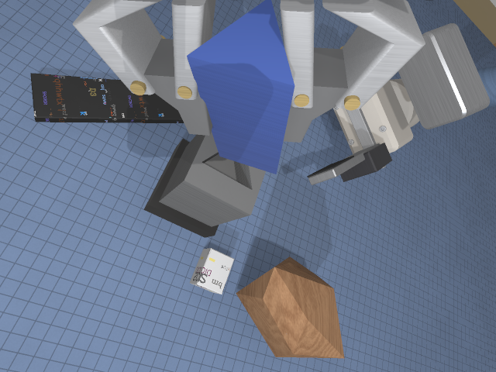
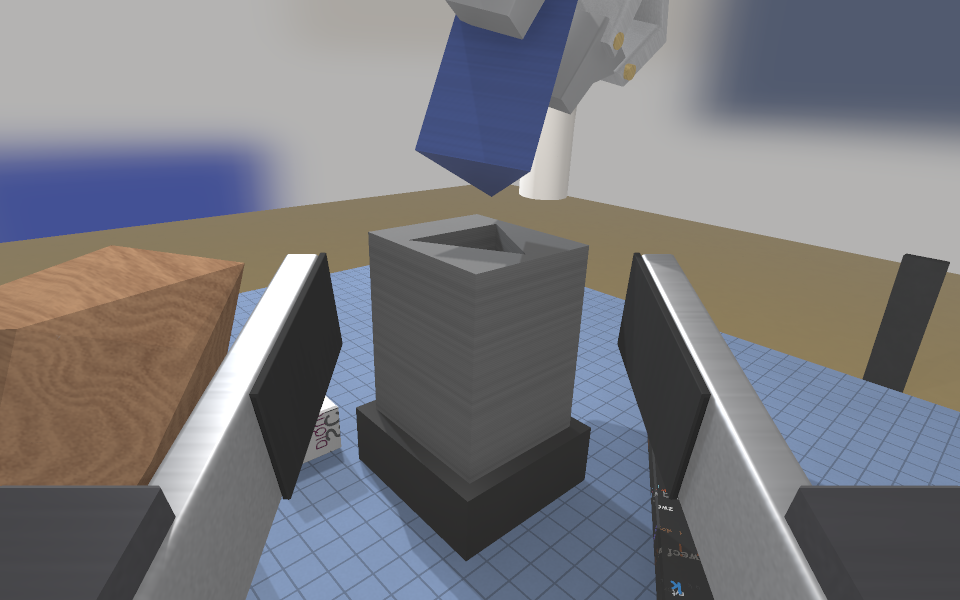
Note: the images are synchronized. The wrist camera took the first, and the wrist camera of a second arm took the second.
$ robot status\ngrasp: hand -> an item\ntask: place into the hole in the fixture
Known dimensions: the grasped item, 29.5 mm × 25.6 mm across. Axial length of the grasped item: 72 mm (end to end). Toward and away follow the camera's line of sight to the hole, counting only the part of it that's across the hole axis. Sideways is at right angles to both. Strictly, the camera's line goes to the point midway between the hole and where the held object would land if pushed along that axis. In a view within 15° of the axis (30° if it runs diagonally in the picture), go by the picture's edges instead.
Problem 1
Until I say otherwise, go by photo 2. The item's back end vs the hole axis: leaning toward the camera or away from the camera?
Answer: away
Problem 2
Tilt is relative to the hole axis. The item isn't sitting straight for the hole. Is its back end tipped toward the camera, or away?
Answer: Away
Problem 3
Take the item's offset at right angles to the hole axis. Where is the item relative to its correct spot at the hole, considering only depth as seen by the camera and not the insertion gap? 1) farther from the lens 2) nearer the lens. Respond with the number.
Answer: 2
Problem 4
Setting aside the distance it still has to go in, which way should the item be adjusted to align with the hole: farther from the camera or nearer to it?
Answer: Farther
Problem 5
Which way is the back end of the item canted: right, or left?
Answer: It's canted right.
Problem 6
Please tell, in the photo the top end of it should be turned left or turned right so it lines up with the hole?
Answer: left
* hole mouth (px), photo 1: [233, 162]
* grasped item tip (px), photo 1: [253, 150]
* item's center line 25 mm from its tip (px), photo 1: [252, 127]
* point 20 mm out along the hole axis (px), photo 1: [251, 150]
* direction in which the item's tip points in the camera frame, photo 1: [0.03, 0.29, 0.96]
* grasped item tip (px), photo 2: [478, 174]
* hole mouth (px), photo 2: [476, 238]
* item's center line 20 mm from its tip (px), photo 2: [499, 101]
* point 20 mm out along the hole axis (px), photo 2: [478, 162]
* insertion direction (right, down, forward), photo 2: [-0.03, 0.93, 0.37]
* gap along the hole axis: 18 mm
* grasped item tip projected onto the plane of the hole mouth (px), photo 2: [476, 241]
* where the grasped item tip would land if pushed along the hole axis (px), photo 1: [237, 160]
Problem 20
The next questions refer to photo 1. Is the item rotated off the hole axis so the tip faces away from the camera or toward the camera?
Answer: away
